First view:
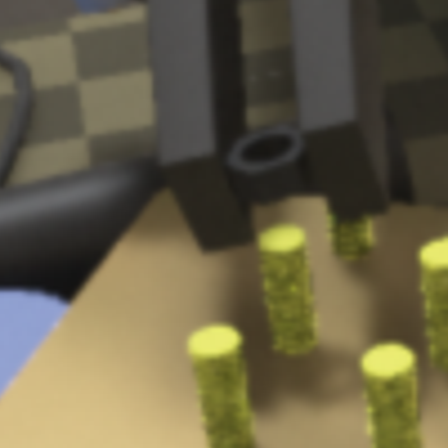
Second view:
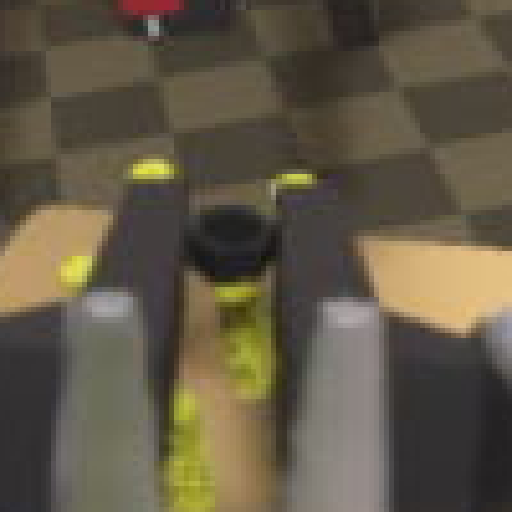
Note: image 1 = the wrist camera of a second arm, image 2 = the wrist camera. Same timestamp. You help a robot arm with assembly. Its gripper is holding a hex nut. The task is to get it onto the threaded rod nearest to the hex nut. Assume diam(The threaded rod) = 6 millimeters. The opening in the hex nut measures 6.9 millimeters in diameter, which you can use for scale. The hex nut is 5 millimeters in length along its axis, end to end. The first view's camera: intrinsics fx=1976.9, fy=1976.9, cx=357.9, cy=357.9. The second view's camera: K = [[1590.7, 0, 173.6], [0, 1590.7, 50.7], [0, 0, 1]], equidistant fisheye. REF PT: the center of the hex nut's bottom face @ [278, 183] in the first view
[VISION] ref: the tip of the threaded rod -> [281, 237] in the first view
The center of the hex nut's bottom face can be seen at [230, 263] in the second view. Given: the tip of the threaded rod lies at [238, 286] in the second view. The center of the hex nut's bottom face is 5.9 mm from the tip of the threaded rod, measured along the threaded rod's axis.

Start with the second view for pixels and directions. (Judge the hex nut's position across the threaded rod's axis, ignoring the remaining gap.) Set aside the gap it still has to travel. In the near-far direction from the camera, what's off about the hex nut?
It's too near the camera.
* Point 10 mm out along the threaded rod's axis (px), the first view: [271, 167]
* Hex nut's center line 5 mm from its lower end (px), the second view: [231, 228]
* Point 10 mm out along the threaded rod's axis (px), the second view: [228, 220]
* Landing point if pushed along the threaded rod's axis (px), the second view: [236, 301]
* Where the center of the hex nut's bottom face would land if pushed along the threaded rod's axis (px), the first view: [284, 224]
